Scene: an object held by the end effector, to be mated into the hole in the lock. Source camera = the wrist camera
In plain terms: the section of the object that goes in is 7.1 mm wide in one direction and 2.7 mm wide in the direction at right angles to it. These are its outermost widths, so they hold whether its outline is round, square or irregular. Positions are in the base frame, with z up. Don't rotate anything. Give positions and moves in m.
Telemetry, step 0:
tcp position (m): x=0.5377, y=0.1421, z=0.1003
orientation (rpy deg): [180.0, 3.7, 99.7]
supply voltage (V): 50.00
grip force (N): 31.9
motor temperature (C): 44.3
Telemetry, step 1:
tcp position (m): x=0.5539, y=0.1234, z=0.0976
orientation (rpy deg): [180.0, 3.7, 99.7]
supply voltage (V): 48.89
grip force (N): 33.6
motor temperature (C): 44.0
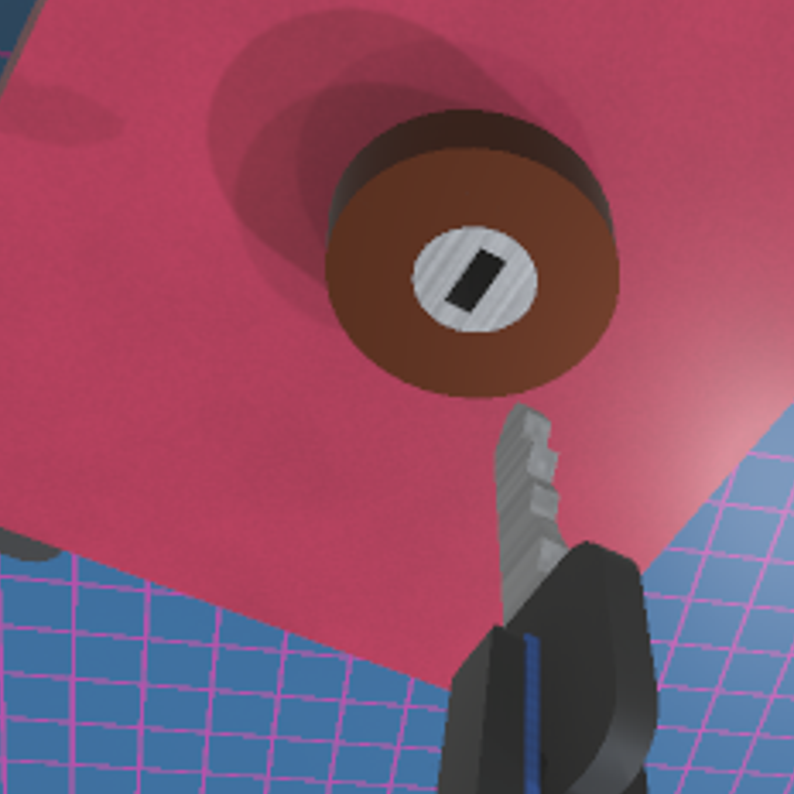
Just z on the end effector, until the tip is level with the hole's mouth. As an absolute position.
x=0.5539, y=0.1234, z=0.0713
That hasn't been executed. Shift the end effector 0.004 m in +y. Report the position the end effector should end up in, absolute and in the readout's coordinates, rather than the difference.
x=0.5539, y=0.1274, z=0.0976
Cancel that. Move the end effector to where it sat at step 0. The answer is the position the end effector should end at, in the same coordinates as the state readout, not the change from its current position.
x=0.5377, y=0.1421, z=0.1003
